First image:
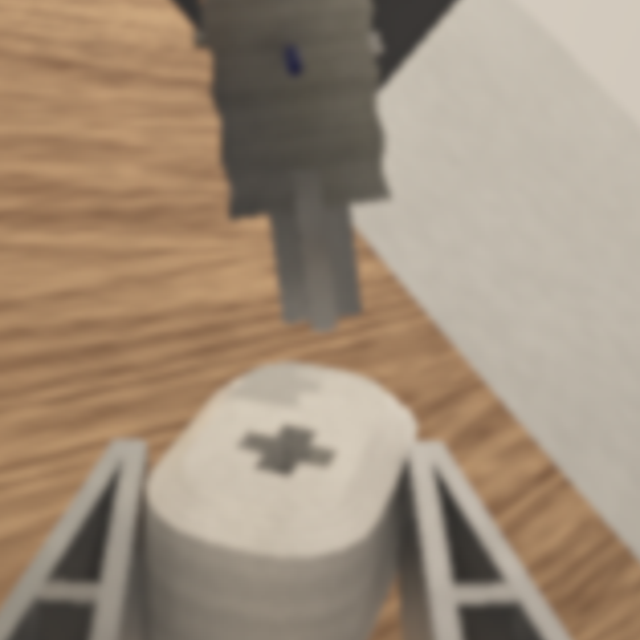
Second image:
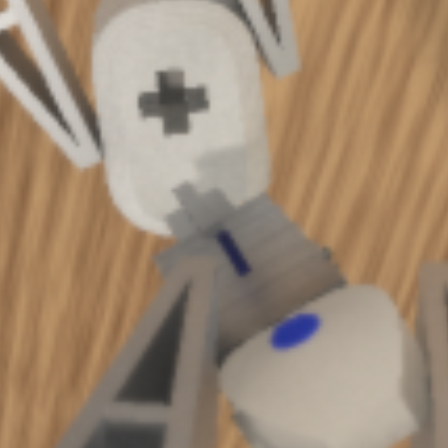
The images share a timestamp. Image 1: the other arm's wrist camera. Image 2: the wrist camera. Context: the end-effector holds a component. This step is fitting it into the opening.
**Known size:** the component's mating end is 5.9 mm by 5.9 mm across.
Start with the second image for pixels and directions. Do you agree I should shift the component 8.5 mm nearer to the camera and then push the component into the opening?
No. Swing the component's back end 10.1 degrees to the left and 3.9 degrees further from the camera, pivoting on its tip. Turn it 21.0 degrees clockwise, as seen from its back end. Then make that move, and slide it straight in.

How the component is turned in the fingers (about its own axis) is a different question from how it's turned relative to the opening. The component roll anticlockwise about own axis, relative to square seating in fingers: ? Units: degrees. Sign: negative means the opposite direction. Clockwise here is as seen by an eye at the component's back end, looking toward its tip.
29.1
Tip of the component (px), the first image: (322, 314)
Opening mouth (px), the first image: (287, 449)
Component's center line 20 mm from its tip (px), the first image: (291, 61)
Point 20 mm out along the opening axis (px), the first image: (309, 192)
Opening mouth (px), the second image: (173, 102)
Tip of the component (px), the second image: (193, 209)
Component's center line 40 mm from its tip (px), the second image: (333, 386)
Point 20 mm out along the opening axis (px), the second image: (185, 180)
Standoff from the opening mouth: 7.0 mm
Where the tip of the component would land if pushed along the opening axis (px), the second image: (189, 181)
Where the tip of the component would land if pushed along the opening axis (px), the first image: (314, 394)

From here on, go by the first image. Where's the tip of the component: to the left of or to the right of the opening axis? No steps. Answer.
Right

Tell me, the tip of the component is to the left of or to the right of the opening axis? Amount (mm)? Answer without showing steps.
Right, 1.6 mm

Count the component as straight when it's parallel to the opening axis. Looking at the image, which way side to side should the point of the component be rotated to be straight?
Left

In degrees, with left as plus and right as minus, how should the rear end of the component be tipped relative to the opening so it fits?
-10.7°
